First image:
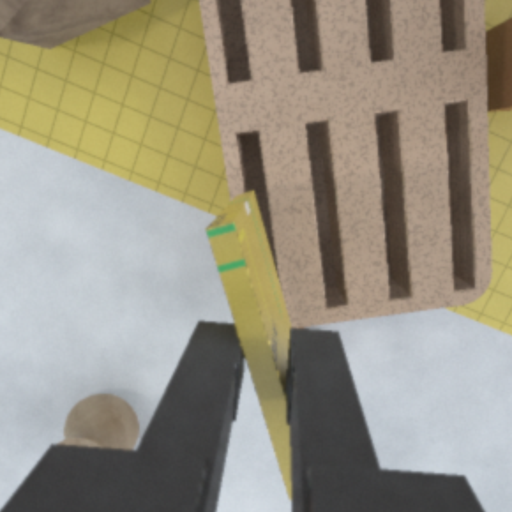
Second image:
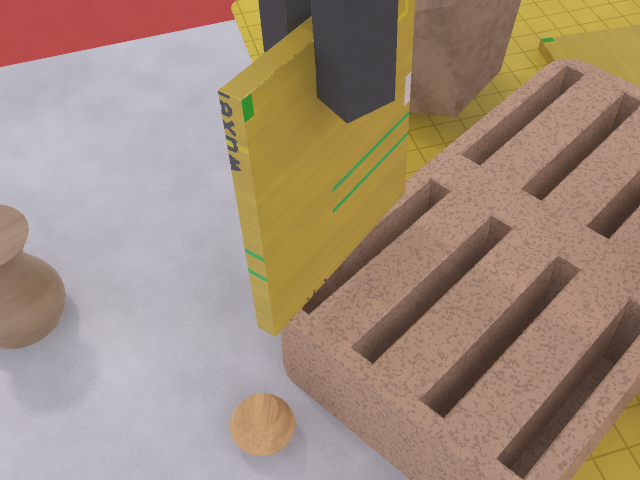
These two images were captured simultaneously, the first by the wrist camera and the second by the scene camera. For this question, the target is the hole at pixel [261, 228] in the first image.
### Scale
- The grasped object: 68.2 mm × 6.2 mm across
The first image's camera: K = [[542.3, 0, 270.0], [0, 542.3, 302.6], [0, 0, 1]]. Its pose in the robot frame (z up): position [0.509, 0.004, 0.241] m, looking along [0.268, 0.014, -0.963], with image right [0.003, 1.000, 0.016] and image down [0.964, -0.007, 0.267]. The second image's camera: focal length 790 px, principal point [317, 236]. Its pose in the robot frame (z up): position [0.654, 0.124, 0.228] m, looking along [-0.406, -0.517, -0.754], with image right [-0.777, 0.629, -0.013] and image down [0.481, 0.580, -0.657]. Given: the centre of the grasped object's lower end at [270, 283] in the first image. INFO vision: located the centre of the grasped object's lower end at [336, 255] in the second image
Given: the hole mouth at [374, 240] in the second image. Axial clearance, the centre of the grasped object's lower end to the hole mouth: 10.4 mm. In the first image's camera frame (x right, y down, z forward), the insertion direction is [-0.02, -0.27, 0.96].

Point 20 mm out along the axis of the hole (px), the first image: [260, 235]
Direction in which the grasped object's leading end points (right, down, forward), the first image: [0.02, -0.28, 0.96]
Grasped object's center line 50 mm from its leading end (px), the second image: [331, 126]
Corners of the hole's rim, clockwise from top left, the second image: [288, 298], [431, 178], [450, 189], [308, 313]
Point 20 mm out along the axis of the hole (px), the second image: [377, 197]
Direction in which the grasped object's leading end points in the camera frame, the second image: [0.04, 0.67, 0.74]
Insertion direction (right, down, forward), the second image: [0.01, 0.66, 0.75]
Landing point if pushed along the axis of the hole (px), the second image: [336, 276]
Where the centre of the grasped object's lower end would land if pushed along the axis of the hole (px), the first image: [270, 277]
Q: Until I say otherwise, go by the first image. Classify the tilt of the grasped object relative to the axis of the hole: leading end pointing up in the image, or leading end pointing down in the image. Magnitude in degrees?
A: Up, 1°
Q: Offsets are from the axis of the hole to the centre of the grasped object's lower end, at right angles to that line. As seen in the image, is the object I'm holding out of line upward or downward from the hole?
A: downward
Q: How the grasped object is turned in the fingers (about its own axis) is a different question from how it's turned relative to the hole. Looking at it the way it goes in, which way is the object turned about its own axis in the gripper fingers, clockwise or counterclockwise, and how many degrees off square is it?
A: 20° counterclockwise
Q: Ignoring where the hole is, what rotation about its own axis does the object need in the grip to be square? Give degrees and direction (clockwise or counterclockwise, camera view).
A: 20° clockwise
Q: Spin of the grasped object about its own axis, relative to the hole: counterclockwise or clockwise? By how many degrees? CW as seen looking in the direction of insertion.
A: Counterclockwise, 8°
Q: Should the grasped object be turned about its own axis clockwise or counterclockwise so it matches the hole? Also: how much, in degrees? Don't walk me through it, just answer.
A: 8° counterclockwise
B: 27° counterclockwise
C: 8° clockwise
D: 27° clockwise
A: C
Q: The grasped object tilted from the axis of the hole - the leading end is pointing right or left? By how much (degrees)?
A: Right, 2°
